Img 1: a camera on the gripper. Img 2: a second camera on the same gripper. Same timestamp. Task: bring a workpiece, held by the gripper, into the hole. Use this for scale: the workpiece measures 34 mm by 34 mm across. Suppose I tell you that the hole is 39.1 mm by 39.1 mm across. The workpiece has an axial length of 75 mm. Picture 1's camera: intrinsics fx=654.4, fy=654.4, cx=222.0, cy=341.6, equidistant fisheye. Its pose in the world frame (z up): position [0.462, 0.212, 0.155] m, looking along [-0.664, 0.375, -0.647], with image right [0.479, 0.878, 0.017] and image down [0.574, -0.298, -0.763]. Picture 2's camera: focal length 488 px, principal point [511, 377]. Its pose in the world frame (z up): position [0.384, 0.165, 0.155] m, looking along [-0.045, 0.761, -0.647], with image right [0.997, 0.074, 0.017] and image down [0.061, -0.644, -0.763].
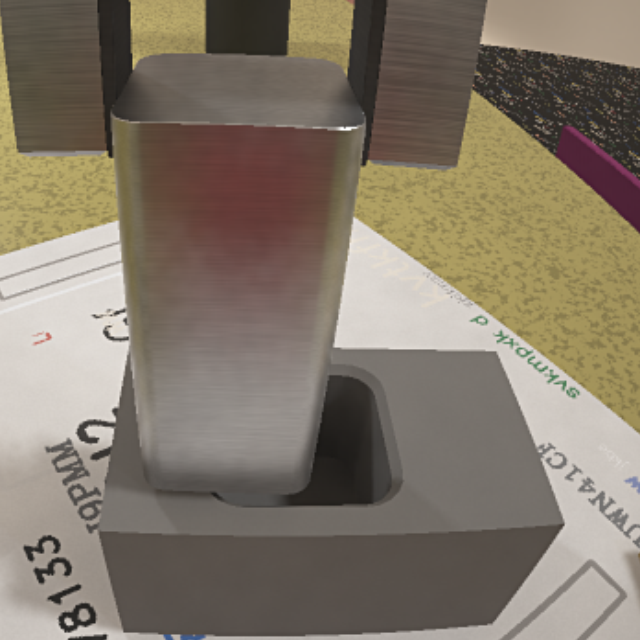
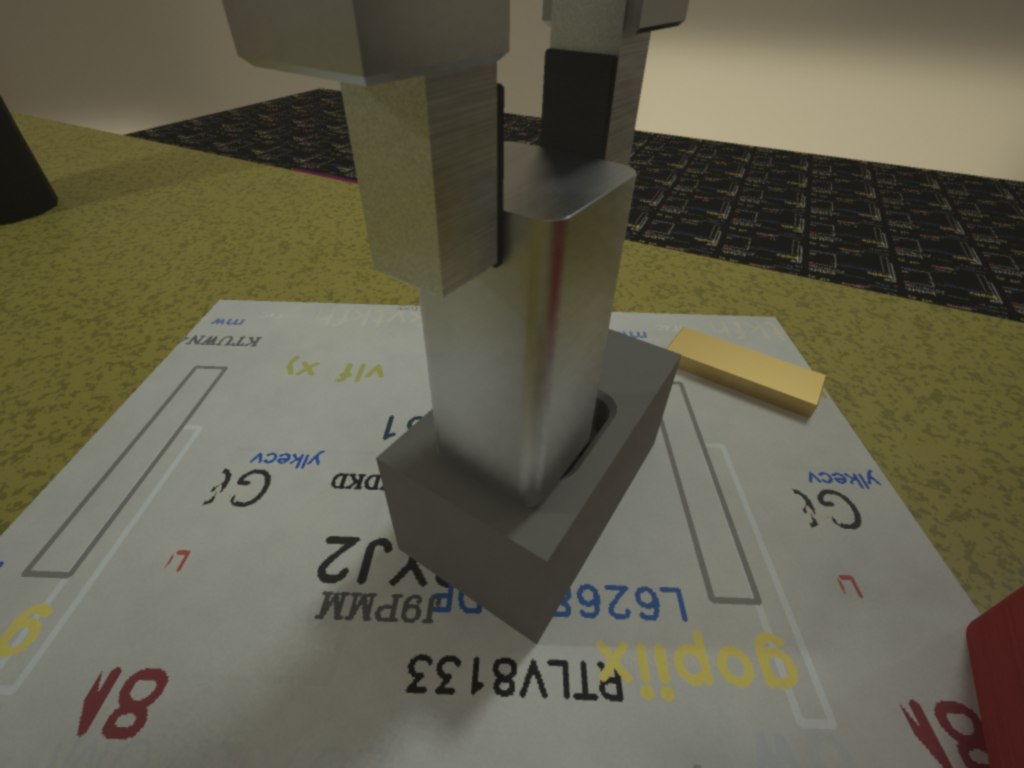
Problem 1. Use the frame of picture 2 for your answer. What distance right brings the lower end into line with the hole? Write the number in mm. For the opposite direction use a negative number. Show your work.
Lower end at [514, 442], hole at [535, 412]
Gap along the axis ≈ 2.3 mm
Pushed straight in, it lands at [514, 448]
Its miss has a component of 18.4 px left
Scale that way ≈ 3.32 px/mm
Offset = 18.4 / 3.32 = 5.5 mm
So: 5.5

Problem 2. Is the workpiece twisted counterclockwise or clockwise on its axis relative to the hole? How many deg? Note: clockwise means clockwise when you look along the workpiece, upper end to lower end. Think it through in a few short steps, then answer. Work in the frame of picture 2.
Across its lower end, its midline runs from [468, 418] to [566, 470]
Matched to the hole, that would run from [467, 419] to [567, 469]
So it's rolled about 1° clockwise
So: clockwise, 1°

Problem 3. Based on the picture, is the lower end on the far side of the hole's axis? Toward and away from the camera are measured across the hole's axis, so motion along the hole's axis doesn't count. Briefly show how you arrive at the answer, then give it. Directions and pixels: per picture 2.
Picture 2: lower end at [514, 442], hole at [535, 412]
Picture 1: lower end at [228, 429], hole at [299, 428]
Let g be the gap along the axis, d the offset away from picture 2's camera, and s the offset to the right in picture 2
s ≈ -5.5 mm
In picture 2 it looks -9.0 mm out along the axis: 0.71 g + 0.7 d + 0.02 s = -9.0
In picture 1 it looks -15.1 mm across the axis (right is positive): 0.76 d + 0.65 s = -15.1
Solving: g = 2.4 mm, d = -15.2 mm
So: no
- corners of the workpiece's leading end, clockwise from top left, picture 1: [157, 373], [302, 378], [311, 495], [140, 489]
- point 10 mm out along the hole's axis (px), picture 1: [304, 396]
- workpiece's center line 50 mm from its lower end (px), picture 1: [235, 225]
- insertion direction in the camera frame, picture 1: [-0.02, 0.76, 0.65]
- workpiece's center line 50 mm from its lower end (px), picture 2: [519, 289]
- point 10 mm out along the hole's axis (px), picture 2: [536, 389]
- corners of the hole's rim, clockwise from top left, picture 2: [446, 424], [516, 359], [618, 401], [559, 483]
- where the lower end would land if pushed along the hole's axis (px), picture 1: [228, 436]

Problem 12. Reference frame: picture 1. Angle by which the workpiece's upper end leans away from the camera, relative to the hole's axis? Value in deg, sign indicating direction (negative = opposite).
0

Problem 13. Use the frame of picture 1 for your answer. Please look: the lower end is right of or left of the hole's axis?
left

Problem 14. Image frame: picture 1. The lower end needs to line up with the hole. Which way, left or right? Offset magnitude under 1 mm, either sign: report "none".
right
